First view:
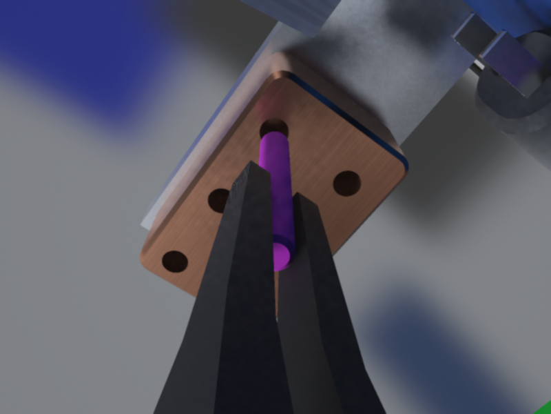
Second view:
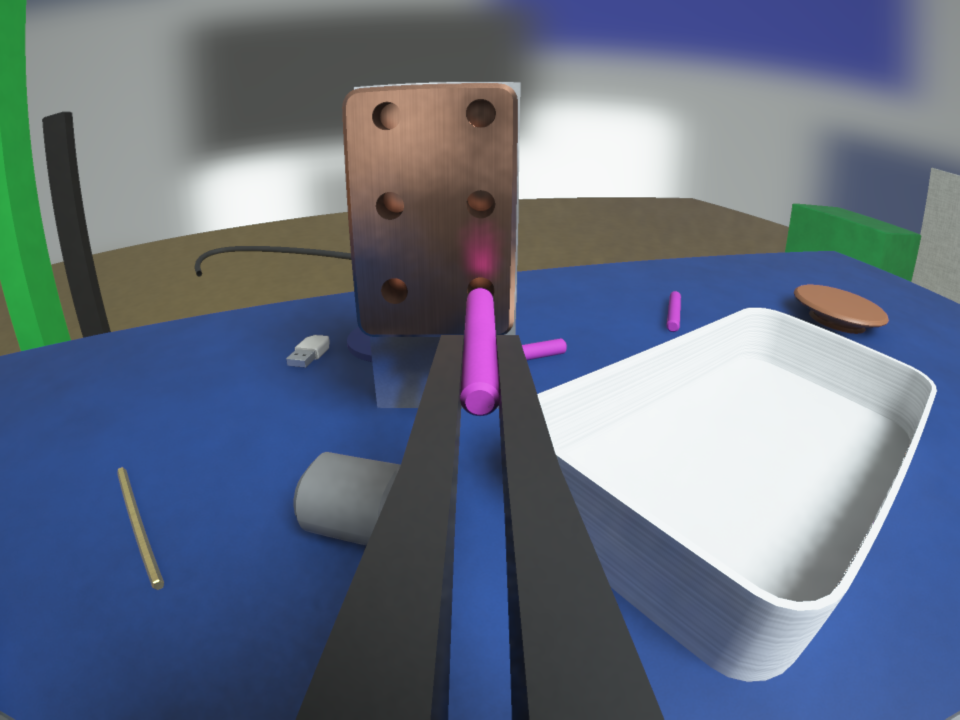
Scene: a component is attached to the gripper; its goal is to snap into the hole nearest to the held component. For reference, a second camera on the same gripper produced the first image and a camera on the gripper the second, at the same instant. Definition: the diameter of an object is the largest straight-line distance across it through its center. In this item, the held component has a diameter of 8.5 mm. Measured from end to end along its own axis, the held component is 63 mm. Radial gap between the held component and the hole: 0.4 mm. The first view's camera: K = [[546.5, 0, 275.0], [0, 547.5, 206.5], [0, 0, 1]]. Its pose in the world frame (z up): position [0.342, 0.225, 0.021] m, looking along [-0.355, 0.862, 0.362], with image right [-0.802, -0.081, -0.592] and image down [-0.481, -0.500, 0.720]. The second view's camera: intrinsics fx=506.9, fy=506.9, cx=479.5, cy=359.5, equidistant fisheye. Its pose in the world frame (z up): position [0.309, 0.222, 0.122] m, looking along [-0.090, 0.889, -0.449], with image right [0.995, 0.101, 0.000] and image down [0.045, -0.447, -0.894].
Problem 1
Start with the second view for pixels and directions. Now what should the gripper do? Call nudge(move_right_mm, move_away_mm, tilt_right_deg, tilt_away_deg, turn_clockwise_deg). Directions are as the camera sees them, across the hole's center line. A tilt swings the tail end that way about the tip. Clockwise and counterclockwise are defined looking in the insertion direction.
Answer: nudge(0.3, 0.1, 0, 0, 0)
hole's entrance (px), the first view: (274, 132)
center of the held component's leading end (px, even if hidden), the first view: (274, 143)
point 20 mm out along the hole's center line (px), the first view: (274, 155)
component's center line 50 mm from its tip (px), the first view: (274, 223)
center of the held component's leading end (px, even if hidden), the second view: (480, 299)
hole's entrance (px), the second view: (480, 290)
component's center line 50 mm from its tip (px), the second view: (480, 372)
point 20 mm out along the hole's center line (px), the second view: (480, 311)
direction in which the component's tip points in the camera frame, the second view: [0.00, -0.45, 0.89]
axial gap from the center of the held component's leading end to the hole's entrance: 9.6 mm
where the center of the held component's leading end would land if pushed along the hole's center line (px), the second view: (480, 290)
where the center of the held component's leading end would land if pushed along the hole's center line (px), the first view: (274, 133)
